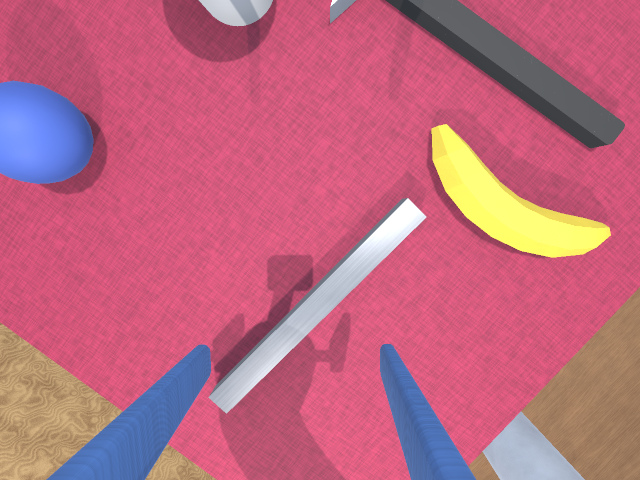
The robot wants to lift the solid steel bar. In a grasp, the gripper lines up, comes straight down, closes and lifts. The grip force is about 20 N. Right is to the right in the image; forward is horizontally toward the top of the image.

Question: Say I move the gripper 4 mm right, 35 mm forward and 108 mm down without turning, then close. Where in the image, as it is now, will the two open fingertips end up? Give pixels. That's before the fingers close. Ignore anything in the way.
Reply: (263, 250) and (363, 249)

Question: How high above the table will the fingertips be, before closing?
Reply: 11 mm

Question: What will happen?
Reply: A finger hits the solid steel bar on the way in.
